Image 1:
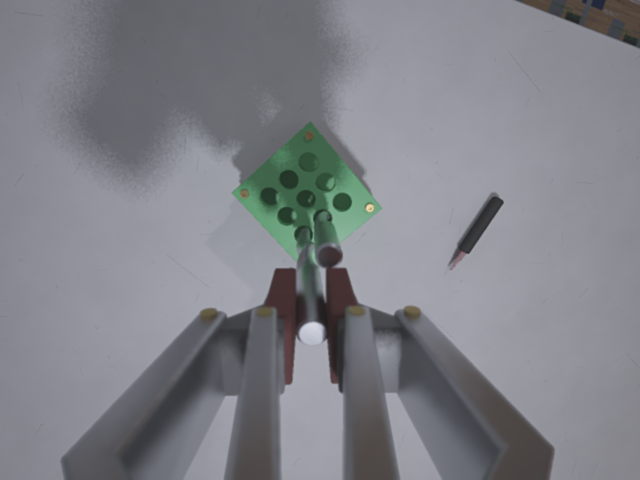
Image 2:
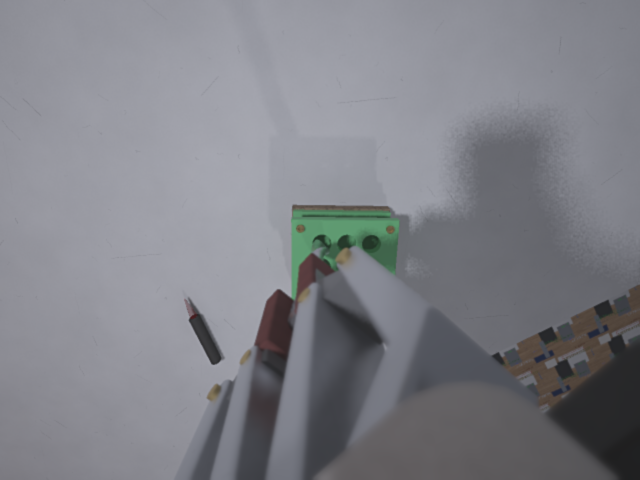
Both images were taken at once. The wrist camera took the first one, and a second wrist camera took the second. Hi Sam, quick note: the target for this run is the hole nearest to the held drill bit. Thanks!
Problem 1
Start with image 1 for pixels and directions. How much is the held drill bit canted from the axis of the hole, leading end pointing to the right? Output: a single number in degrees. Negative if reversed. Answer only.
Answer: -3

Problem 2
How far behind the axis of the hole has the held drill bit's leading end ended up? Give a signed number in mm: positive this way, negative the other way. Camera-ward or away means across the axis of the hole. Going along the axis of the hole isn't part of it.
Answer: 0

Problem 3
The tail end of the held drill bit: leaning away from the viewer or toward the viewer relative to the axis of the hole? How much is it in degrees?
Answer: 5° away

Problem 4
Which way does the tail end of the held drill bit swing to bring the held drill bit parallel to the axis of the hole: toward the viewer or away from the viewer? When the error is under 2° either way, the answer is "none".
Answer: Toward

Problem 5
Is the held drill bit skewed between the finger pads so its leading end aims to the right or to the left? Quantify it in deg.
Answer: 2° left
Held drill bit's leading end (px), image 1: (305, 235)
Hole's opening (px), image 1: (303, 234)
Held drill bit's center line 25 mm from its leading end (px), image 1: (306, 252)
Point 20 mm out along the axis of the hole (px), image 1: (302, 244)
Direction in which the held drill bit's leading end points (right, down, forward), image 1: [-0.06, -0.34, 0.94]
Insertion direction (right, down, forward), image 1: [-0.02, -0.25, 0.97]
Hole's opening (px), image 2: (321, 243)
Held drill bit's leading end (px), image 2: (321, 247)
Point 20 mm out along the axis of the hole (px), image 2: (323, 254)
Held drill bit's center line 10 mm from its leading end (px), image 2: (320, 252)
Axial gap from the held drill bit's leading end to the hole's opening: 3 mm
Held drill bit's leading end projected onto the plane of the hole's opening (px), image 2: (320, 245)
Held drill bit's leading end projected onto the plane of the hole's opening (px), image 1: (305, 234)
